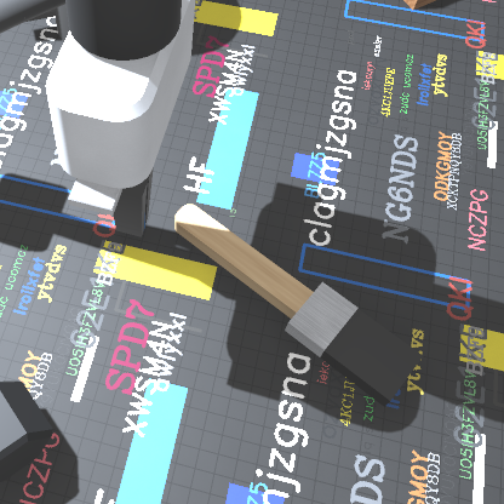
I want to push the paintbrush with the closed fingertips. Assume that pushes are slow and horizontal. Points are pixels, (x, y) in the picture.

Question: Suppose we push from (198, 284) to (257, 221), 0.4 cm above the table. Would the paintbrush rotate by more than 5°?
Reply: Yes.
